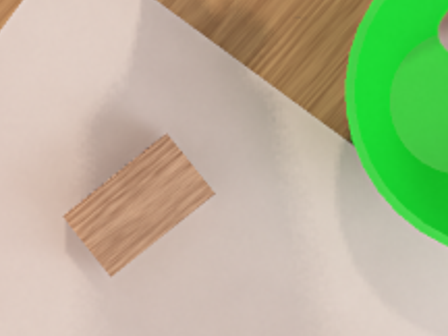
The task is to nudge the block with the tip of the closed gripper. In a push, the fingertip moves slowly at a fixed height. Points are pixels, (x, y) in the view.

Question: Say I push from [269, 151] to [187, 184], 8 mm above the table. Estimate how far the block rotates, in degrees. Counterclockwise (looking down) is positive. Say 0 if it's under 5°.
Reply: 0
